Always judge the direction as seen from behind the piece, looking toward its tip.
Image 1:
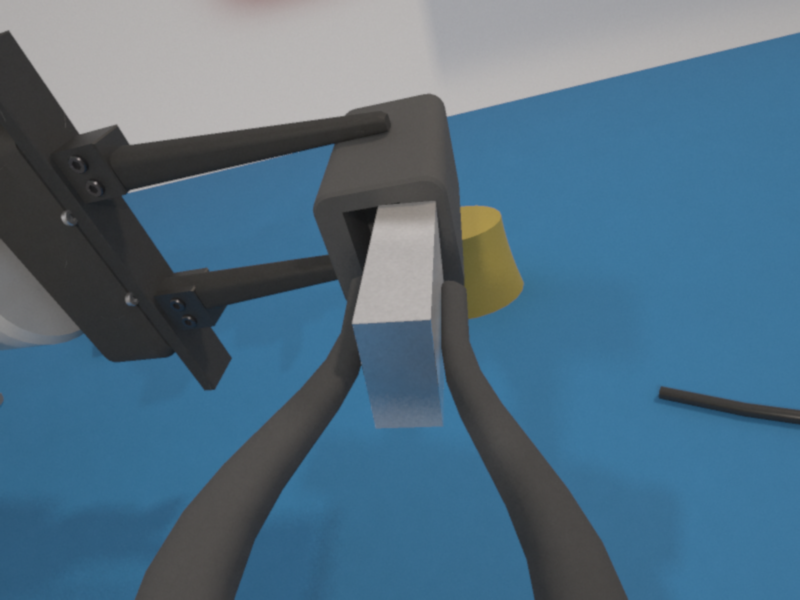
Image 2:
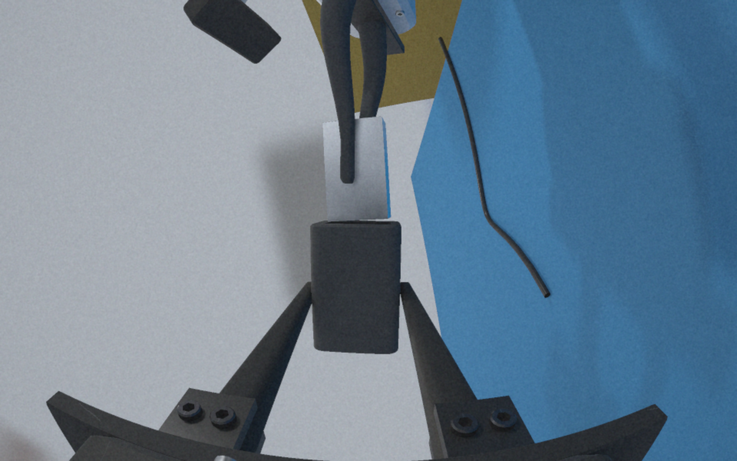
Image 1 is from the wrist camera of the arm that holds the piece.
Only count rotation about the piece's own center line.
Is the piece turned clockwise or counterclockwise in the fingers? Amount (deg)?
10 degrees counterclockwise
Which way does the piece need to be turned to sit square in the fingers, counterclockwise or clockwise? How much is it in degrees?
10 degrees clockwise
